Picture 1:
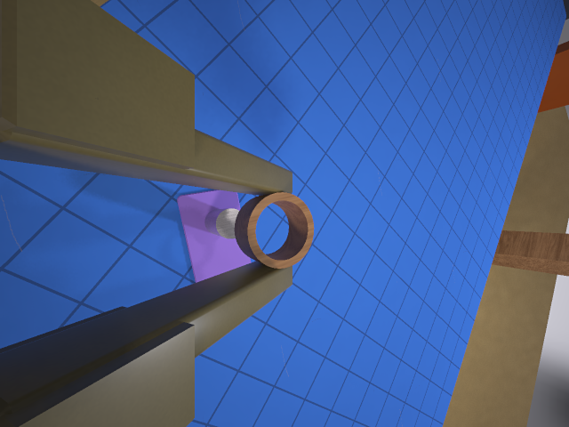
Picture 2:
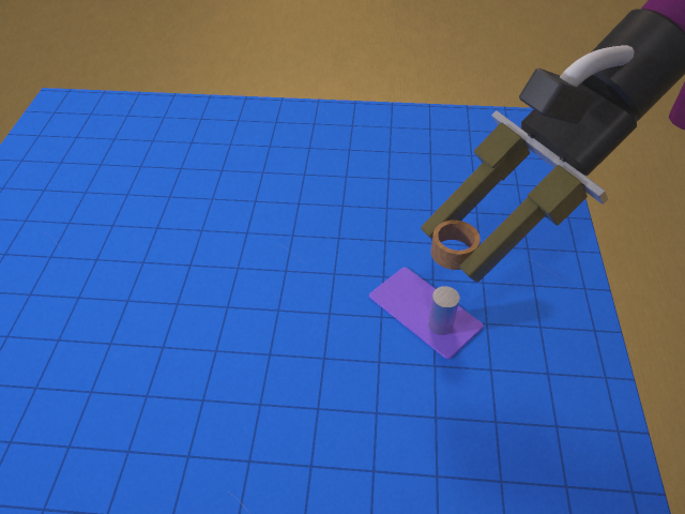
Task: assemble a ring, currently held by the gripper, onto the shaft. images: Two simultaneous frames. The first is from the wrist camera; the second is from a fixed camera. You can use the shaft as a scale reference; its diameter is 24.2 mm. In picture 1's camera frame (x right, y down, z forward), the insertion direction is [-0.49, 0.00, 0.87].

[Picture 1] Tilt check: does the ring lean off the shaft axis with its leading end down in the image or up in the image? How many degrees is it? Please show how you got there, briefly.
Leading end at (266, 228)
10 mm back along its center line: (274, 229)
If it were straight, that would be at (274, 229)
The difference has a component of 0.1 px up in the image
At about 1.9 px/mm, that's 0.1 / 1.9 = 0.1 mm
Its rear end leans asin(0.1 / 10) = 1° that way, so its leading end points down in the image
So: 1° down
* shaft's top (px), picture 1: (231, 223)
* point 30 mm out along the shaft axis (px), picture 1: (244, 225)
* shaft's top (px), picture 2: (446, 296)
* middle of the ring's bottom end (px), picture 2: (453, 252)
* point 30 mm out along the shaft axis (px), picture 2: (450, 275)
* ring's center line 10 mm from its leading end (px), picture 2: (454, 244)
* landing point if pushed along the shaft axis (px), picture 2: (444, 297)
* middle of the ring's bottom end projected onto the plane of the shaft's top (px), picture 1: (233, 223)
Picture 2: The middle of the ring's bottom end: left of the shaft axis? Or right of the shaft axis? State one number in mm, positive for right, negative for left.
-1.3
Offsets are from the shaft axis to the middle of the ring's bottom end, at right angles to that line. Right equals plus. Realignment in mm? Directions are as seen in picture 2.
1.3 mm
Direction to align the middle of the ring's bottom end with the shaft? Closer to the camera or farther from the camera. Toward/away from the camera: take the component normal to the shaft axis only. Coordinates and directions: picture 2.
farther
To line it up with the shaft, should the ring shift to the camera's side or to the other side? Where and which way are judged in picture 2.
the other side
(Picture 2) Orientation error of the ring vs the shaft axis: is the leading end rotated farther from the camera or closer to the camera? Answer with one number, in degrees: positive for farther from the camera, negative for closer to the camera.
0
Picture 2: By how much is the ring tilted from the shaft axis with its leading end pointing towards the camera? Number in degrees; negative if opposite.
0
